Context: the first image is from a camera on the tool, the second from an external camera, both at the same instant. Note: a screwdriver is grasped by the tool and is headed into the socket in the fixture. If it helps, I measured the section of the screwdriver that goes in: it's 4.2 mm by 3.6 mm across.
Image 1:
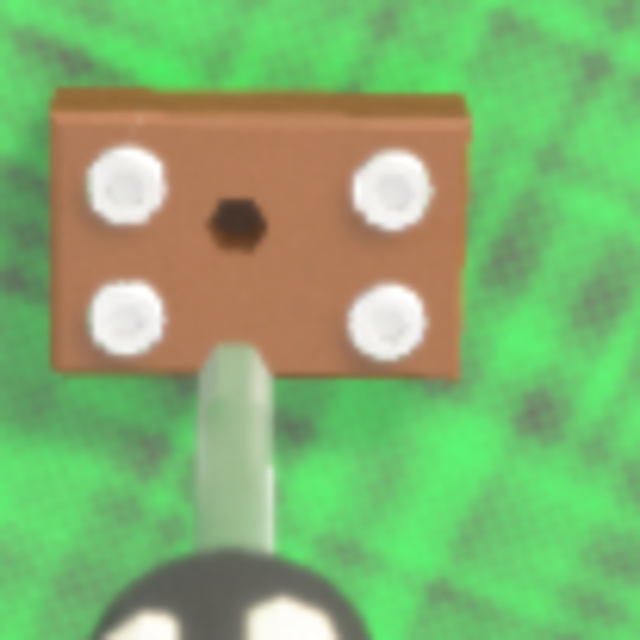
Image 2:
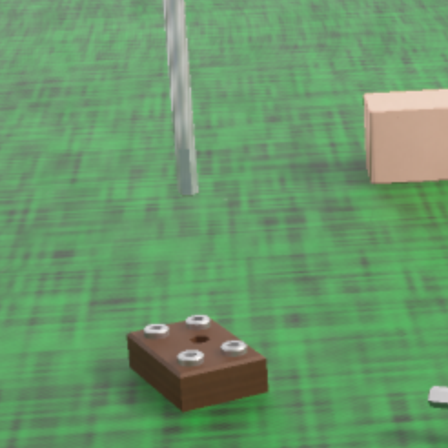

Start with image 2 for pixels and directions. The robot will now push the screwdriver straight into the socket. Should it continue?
Yes. It's lined up and straight, so guide it straight in.
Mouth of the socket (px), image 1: (237, 226)
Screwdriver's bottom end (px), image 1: (234, 372)
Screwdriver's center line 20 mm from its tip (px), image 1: (233, 493)
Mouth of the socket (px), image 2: (199, 339)
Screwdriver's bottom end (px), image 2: (188, 193)
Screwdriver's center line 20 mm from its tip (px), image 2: (181, 98)
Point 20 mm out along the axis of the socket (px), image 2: (192, 249)
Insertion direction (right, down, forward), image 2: [0.04, 0.92, 0.38]
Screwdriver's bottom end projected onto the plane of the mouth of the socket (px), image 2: (200, 339)
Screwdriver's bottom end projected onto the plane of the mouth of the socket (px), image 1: (236, 225)
